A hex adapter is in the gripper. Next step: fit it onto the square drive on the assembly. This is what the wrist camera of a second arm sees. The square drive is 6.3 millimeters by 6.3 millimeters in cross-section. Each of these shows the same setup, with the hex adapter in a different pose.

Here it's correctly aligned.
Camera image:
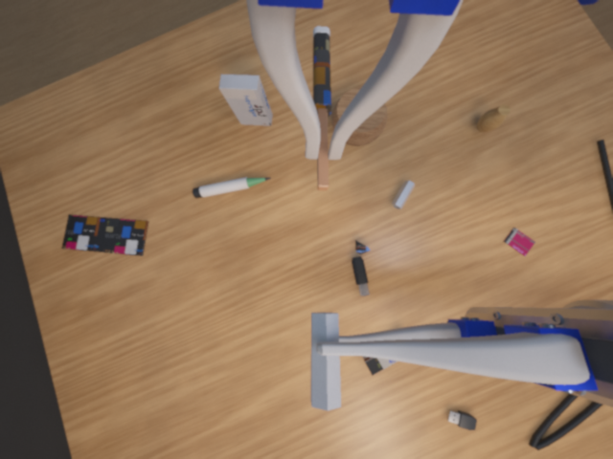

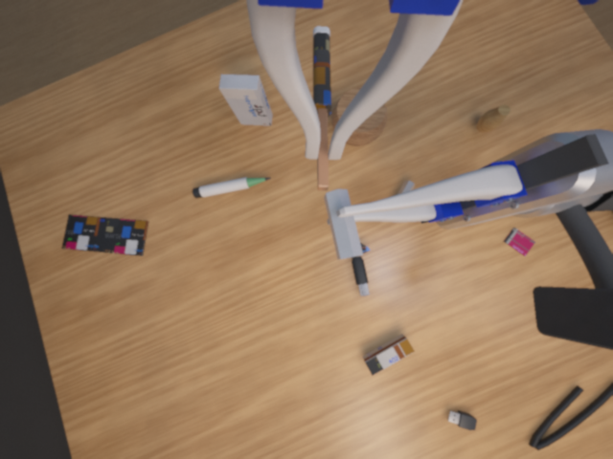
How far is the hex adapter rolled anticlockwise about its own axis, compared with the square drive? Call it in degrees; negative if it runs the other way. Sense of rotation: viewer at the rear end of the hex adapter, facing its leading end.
-2
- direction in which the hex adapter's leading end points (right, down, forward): [-0.20, -0.97, 0.17]
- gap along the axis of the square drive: 2.6 mm
